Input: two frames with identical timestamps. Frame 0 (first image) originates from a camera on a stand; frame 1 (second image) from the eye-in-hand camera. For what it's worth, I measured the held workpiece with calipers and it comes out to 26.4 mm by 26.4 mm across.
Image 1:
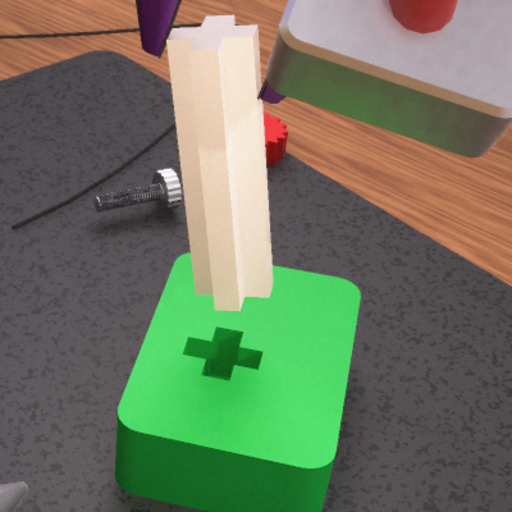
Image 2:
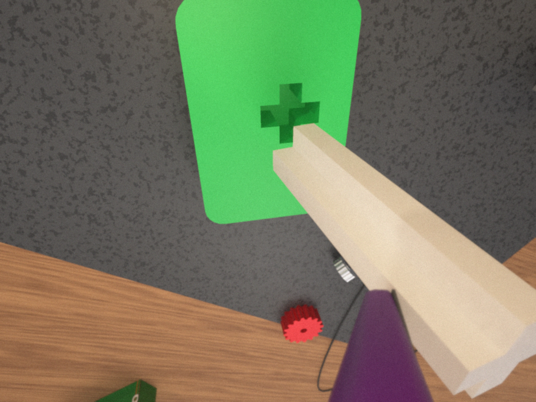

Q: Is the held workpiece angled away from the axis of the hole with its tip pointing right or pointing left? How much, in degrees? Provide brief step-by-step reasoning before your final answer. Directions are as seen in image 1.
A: Tip at (234, 288)
50 mm back along its center line: (223, 163)
If it were straight, that would be at (250, 167)
The difference has a component of 27.5 px left
At about 3.09 px/mm, that's 27.5 / 3.09 = 8.9 mm
Its rear end leans asin(8.9 / 50) = 10° that way, so its tip points right
Final answer: Right, 10°

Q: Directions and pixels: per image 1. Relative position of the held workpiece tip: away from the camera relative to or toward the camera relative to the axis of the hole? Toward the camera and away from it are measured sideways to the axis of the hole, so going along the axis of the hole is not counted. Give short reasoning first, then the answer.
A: Image 1: tip at (234, 288), hole at (222, 352)
Image 2: tip at (302, 154), hole at (290, 114)
Let g be the gap along the axis, d the offset away from image 1's camera, and s the offset to the right in image 1
s ≈ 1.1 mm
In image 1 it looks 23.1 mm out along the axis: 0.75 g + 0.66 d = 23.1
In image 2 it looks -5.7 mm across the axis (right is positive): -0.49 d - 0.87 s = -5.7
Solving: g = 22.3 mm, d = 9.7 mm
Final answer: Away

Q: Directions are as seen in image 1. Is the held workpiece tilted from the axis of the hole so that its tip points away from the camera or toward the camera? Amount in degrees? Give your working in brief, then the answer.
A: If it were straight, the held workpiece would be seen about 52° from end-on
It's seen about 55° from end-on
Its rear end leans 55 - 52 = 3° away from the camera, so its tip points toward the camera
Final answer: Toward, 3°
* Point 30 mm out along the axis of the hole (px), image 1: (231, 287)
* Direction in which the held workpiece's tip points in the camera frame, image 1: [0.15, 0.79, 0.60]
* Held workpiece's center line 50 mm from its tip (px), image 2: (374, 224)
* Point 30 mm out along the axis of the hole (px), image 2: (308, 140)
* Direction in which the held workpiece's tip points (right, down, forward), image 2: [-0.36, -0.53, 0.77]
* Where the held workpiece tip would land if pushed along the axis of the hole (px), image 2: (289, 134)
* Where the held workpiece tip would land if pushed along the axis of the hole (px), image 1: (228, 336)
